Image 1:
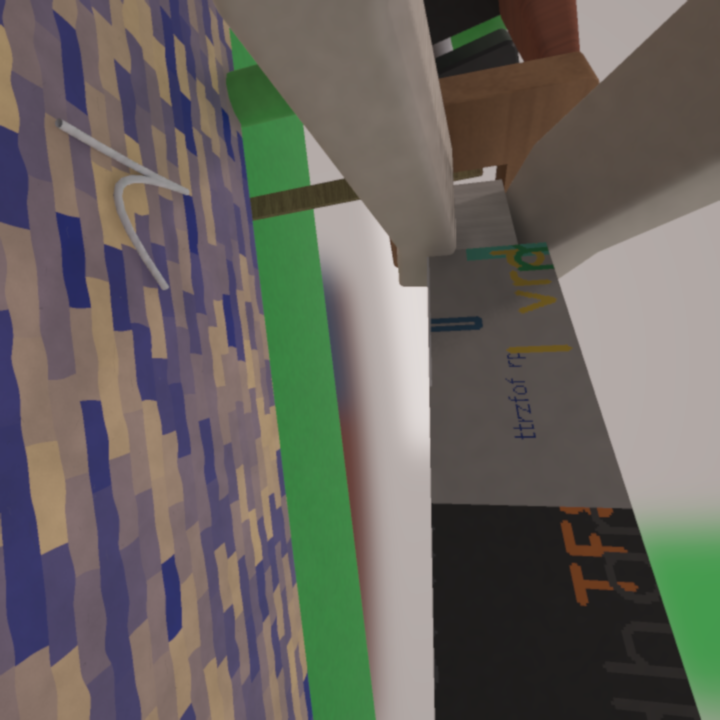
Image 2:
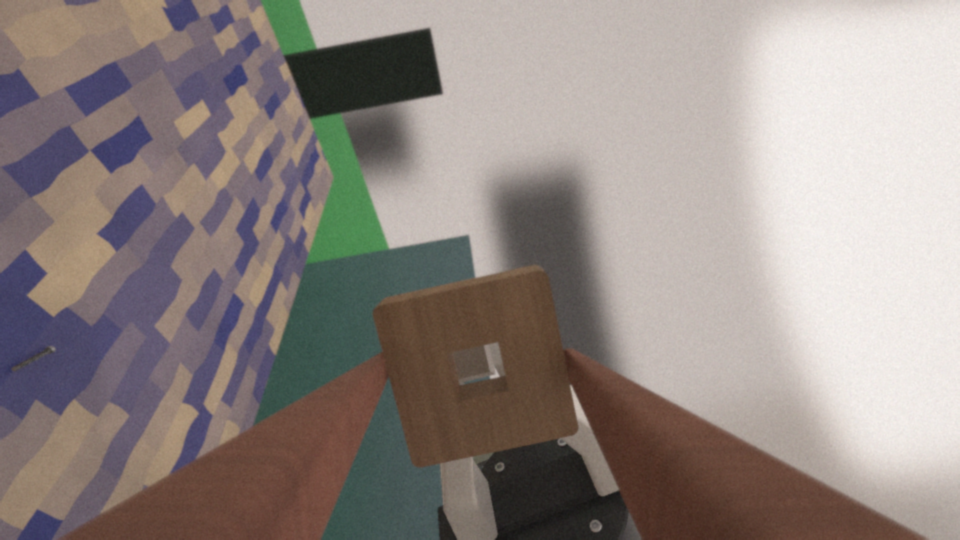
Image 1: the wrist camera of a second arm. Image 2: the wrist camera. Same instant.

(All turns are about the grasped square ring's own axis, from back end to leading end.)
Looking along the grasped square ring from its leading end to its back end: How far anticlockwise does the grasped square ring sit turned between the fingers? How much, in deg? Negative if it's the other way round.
-12

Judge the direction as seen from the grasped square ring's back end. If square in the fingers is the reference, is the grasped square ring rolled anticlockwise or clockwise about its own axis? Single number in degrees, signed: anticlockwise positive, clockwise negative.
12

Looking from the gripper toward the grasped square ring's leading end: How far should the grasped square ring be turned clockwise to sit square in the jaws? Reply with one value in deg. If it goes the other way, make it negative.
12

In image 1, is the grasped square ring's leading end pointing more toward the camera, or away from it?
toward
